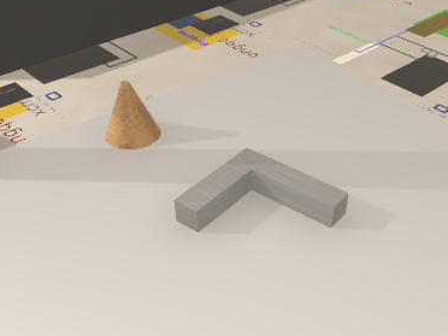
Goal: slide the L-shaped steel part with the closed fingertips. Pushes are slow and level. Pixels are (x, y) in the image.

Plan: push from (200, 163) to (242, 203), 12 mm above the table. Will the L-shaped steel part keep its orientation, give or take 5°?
No
